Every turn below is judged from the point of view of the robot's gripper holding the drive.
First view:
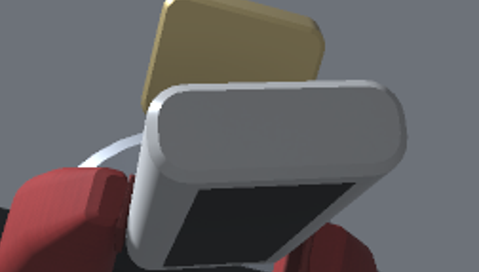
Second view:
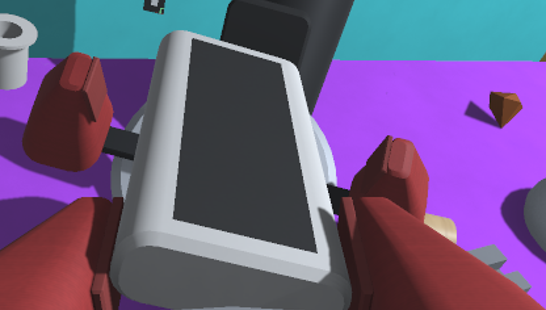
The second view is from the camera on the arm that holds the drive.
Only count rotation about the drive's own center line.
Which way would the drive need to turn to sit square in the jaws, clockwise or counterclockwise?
counterclockwise
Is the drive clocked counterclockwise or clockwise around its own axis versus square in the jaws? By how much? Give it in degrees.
17° clockwise
